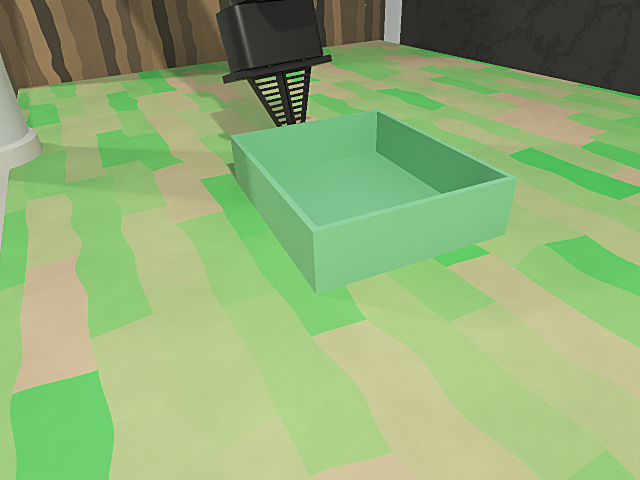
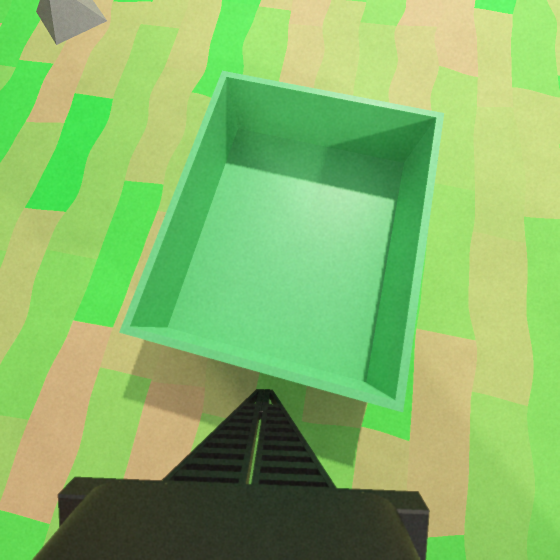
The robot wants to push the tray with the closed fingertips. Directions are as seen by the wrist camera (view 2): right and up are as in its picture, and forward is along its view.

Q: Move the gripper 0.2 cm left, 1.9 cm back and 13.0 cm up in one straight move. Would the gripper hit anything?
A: Yes.
